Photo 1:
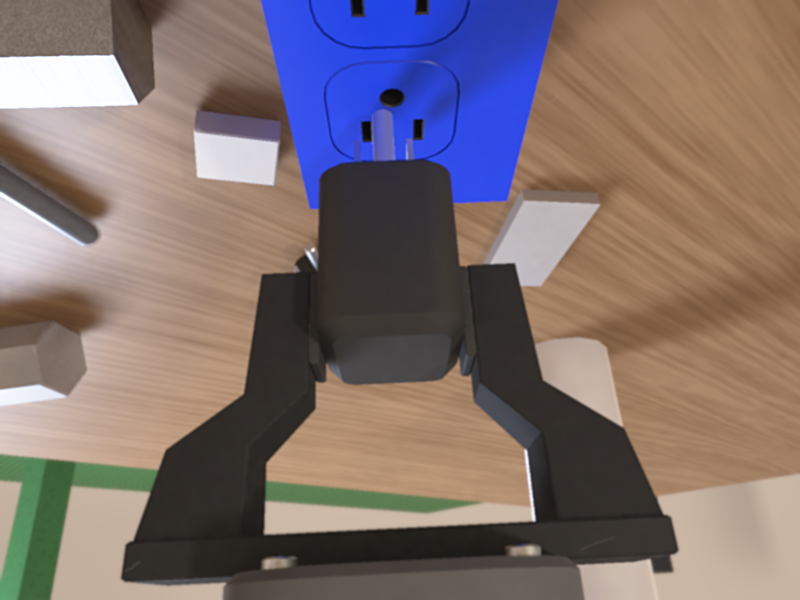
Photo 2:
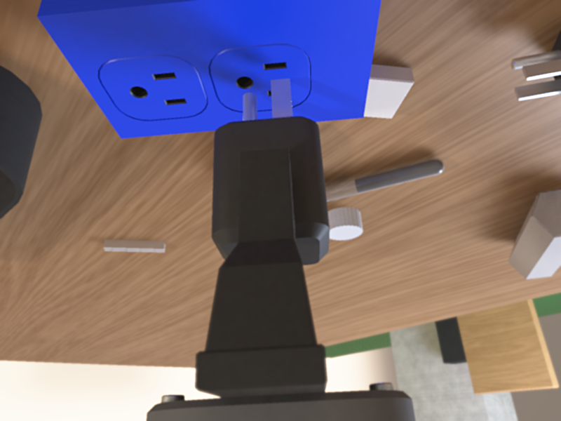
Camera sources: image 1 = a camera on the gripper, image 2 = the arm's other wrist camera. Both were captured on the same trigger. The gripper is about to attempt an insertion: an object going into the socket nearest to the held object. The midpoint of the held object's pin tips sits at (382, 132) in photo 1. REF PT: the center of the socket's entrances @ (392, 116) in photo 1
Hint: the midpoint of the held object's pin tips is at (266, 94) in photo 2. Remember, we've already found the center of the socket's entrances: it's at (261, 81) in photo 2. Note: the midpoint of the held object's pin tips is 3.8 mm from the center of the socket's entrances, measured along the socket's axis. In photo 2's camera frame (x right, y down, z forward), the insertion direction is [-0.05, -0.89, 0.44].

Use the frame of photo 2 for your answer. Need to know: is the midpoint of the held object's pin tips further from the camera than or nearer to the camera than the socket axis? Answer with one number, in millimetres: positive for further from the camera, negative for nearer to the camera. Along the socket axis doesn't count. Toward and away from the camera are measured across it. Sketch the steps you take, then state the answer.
Photo 2: leading end at (266, 94), socket at (261, 81)
Photo 1: leading end at (382, 132), socket at (392, 116)
Let g be the gap along the axis, d the offset away from photo 2's camera, and s the offset to the right in photo 2
s ≈ 1.6 mm
In photo 2 it looks 4.4 mm out along the axis: 0.73 g + 0.68 d = 4.4
In photo 1 it looks -2.5 mm across the axis (right is positive): -0.99 d - 0.11 s = -2.5
Solving: g = 3.8 mm, d = 2.3 mm
Final answer: +2.3

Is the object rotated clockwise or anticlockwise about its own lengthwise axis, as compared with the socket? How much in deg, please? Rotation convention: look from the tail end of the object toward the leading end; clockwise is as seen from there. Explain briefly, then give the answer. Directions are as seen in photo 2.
Across its leading end, its midline runs from (243, 96) to (290, 92)
Matched to the socket, that would run from (243, 96) to (290, 92)
So it's rolled about 0°
Final answer: 0 deg

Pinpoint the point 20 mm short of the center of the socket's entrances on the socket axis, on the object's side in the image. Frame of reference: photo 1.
(396, 183)

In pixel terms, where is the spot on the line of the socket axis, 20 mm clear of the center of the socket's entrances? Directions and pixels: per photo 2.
(263, 128)

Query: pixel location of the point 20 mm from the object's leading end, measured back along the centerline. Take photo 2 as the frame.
(268, 142)

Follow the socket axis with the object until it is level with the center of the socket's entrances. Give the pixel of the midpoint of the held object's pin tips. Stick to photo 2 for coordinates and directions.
(266, 86)

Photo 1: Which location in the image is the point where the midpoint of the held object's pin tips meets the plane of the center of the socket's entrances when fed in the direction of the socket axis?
(382, 120)

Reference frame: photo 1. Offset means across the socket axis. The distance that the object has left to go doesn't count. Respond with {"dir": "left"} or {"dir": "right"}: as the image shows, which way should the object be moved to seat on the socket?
{"dir": "right"}

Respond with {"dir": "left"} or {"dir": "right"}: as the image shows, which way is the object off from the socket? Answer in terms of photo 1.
{"dir": "left"}

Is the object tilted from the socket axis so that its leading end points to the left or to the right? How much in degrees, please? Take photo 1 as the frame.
0 deg
